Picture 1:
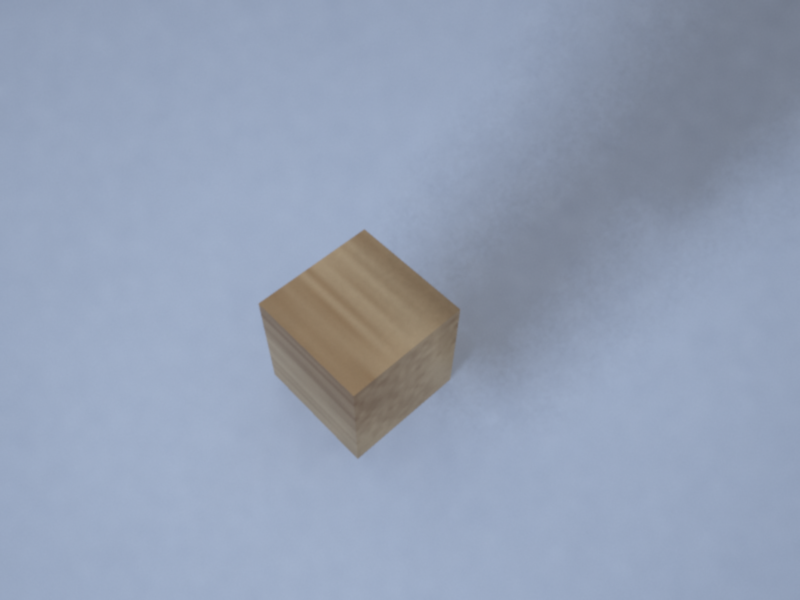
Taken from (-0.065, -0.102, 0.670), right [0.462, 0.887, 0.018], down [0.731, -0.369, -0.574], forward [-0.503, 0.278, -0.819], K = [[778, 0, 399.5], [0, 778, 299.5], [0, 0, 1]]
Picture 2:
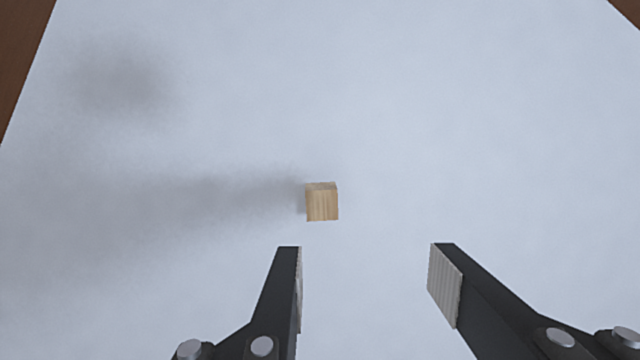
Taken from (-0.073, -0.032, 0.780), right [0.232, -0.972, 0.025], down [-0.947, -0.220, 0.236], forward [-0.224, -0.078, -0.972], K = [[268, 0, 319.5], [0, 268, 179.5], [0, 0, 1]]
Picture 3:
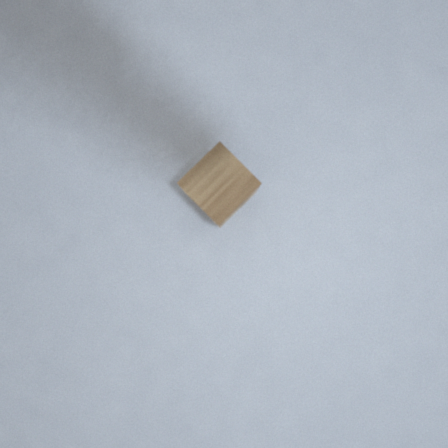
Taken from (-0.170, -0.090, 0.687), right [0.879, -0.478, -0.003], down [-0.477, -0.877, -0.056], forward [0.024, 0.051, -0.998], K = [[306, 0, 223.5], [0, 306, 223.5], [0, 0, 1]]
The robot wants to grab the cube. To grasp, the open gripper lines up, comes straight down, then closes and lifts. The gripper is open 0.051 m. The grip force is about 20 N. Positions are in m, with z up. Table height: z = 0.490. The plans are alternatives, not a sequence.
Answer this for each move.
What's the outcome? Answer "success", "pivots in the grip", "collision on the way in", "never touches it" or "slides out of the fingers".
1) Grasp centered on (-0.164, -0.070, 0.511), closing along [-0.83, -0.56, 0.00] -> collision on the way in
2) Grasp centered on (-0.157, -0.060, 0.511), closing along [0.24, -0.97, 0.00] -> success
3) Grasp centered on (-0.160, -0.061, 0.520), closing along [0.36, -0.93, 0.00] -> success
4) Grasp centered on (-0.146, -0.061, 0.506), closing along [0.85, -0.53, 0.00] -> collision on the way in
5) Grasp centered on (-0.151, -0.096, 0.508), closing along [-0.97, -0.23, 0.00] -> never touches it
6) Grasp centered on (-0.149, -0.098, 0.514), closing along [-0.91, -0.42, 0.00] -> never touches it
